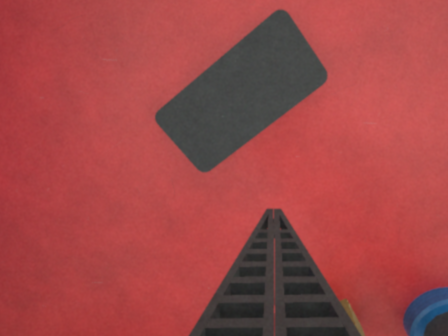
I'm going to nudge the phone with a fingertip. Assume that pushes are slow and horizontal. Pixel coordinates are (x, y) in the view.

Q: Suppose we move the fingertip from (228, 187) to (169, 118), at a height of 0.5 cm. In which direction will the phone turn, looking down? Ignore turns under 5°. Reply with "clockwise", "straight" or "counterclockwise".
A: clockwise
